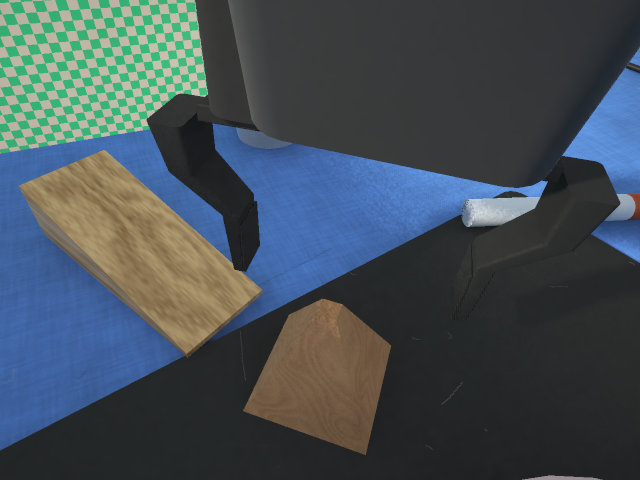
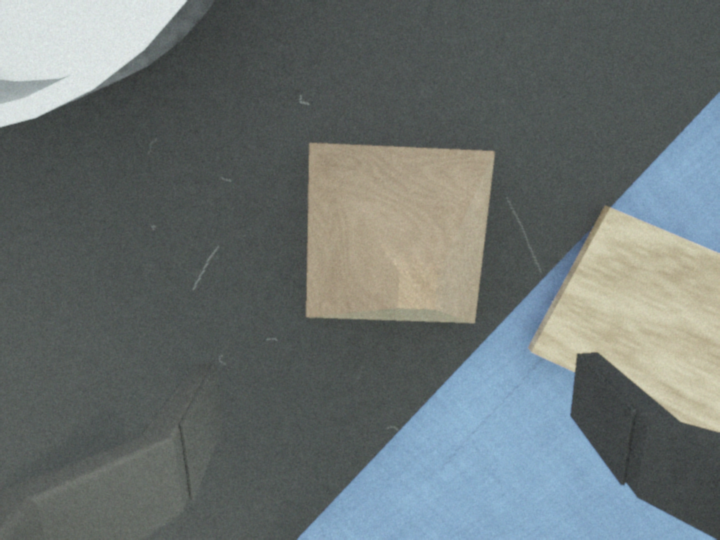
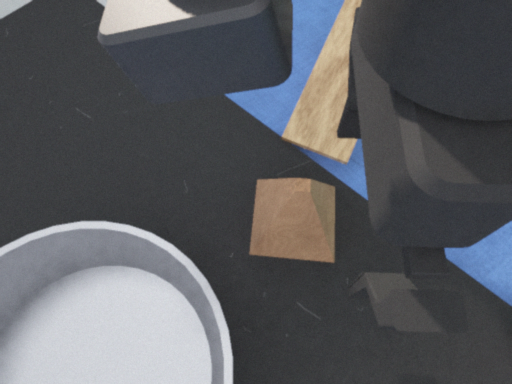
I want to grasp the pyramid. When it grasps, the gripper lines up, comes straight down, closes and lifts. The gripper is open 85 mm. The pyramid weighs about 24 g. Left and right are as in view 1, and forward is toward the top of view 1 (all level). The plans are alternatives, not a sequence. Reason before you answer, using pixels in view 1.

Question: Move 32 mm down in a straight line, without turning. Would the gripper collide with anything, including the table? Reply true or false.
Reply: Path of the gripper's tip: [348, 279] to [342, 324]
Height above the table: 26 mm to -6 mm
After 22 mm, a finger hits the wedge at [249, 279].
Answer: true

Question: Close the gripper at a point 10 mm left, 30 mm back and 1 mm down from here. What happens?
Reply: Open fingertips: [219, 314] and [443, 369]
Their height above the table: 25 mm
Way in: clear.
The fingers overlap it by 19 mm from their tips.
Width at the pads: 25 mm
Once gripped, the pads press on it about 25° from head-on.
Weight: about 24 g
Center of mass: [324, 359], 1 mm horizontally from the middle of where it's gripped
The pads can hold that.
Answer: It's held firmly, and lifts cleanly.
